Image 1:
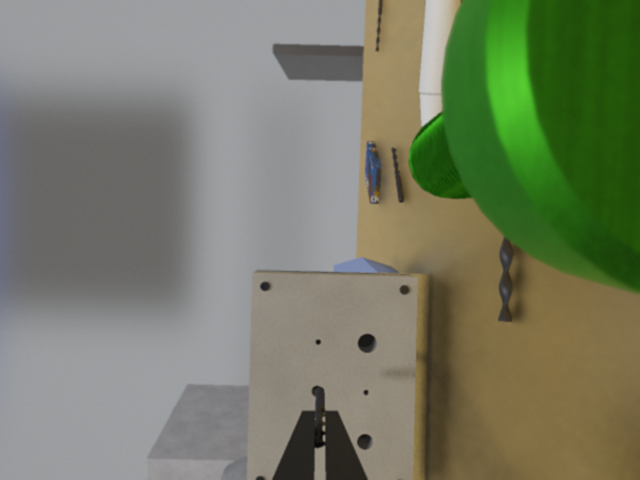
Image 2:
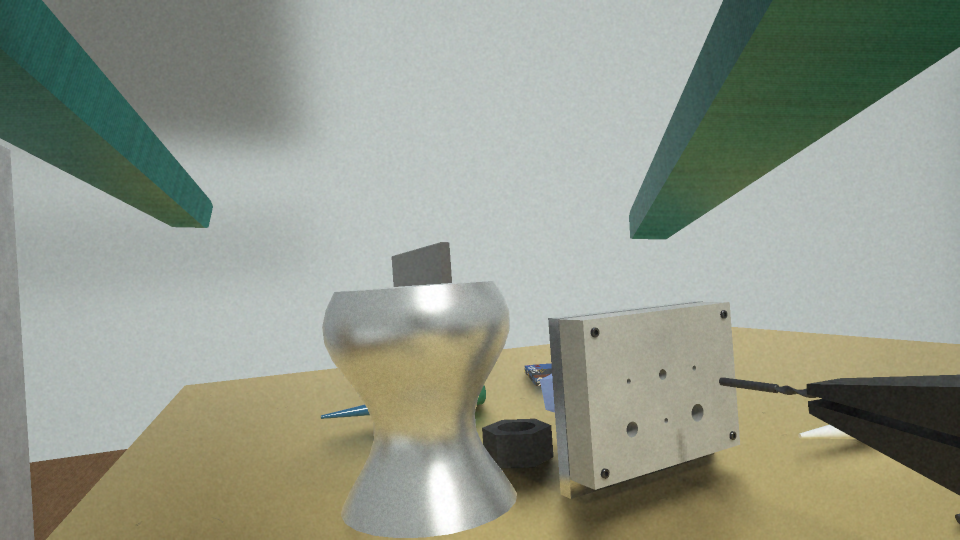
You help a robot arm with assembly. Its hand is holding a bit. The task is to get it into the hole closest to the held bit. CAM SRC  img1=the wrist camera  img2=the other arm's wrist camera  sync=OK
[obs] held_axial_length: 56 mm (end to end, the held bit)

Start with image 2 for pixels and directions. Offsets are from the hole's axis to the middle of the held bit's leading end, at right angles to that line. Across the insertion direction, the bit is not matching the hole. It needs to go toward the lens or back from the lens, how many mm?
Toward the lens, 6.7 mm.
